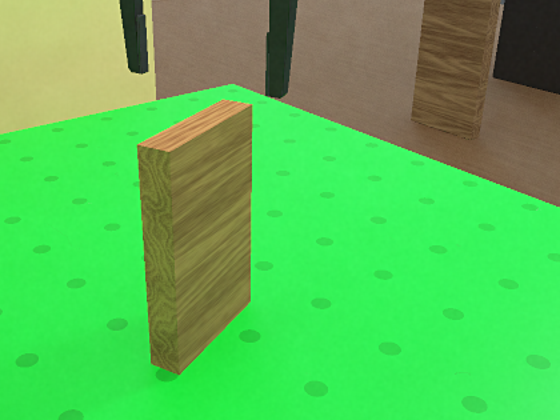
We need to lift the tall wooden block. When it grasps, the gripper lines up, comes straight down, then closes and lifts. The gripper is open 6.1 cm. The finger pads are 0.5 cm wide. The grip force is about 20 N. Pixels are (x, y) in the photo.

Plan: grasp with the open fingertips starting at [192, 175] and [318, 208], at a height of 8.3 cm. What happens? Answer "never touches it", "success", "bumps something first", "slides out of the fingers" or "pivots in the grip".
bumps something first
